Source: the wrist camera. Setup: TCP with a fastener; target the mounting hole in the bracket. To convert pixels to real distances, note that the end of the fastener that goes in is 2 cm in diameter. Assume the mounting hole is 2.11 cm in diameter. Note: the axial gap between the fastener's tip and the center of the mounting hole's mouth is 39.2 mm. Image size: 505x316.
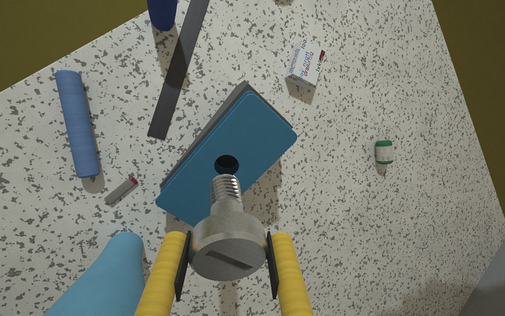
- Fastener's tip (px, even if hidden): [225, 184]
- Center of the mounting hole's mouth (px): [226, 166]
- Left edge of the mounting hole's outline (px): [214, 166]
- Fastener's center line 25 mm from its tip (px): [227, 212]
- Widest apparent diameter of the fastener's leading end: 27 px
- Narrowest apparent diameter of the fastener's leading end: 21 px
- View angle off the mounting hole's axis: 26 degrees
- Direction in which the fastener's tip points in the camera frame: [-0.14, -0.55, 0.82]
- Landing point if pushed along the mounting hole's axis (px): [225, 160]
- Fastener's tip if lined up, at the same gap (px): [226, 191]

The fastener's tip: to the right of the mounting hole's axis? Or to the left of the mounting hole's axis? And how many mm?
0.8 mm left

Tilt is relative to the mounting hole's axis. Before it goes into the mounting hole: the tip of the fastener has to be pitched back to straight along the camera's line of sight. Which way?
Away from the lens

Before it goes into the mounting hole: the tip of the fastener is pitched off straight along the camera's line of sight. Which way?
Toward the lens

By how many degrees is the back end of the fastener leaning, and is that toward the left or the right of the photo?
3°, toward the right.

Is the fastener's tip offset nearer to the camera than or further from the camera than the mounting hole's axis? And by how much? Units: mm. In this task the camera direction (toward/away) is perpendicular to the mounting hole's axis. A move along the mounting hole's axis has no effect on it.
5.6 mm nearer

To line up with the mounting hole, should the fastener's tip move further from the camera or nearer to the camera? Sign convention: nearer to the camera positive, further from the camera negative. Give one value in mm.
-5.6
